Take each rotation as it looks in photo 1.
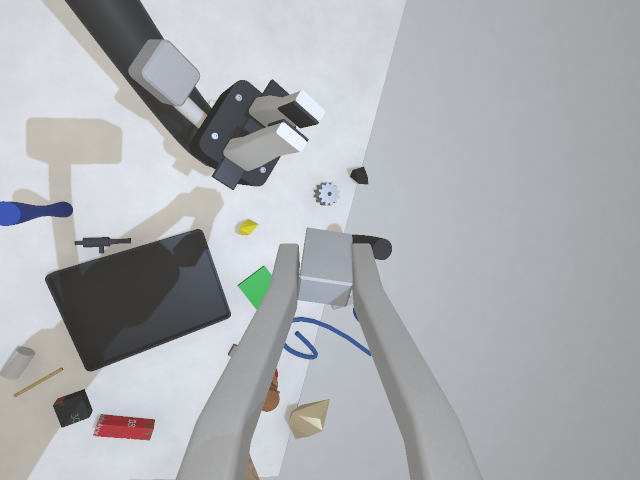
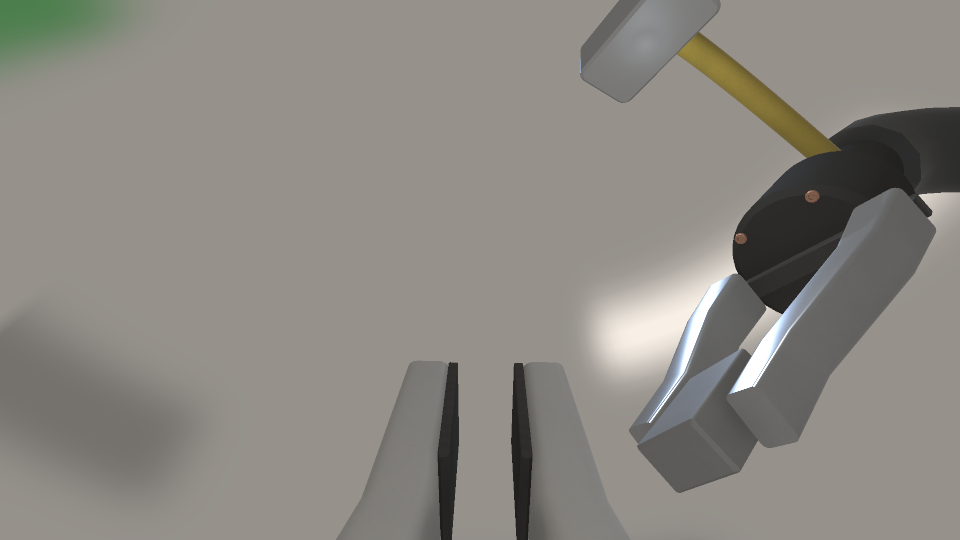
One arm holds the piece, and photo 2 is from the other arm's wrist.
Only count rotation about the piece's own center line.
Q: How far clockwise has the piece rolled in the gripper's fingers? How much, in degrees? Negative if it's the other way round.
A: +8

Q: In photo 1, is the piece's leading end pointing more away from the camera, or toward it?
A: Away

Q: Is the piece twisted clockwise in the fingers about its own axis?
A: Yes
